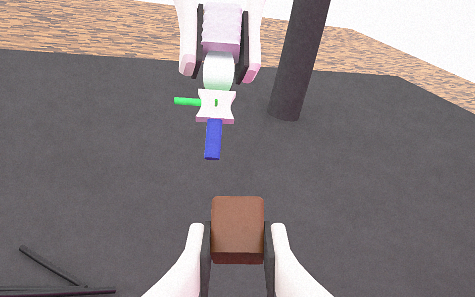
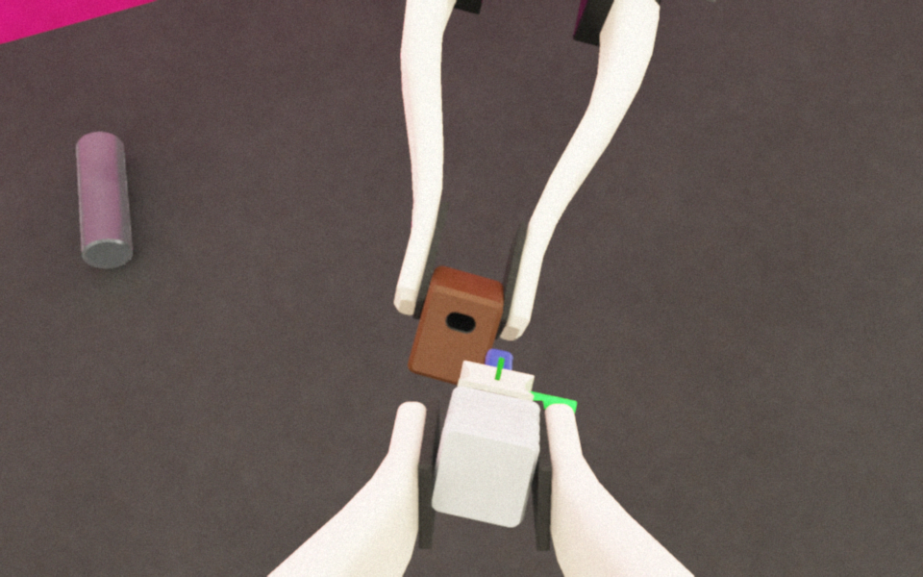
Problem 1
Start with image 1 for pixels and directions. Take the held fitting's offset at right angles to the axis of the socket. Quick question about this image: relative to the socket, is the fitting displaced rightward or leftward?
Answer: It's displaced leftward.
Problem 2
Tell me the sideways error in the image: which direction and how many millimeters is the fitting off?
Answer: Left, 8.6 mm
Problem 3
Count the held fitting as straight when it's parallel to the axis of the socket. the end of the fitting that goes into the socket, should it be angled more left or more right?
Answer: right
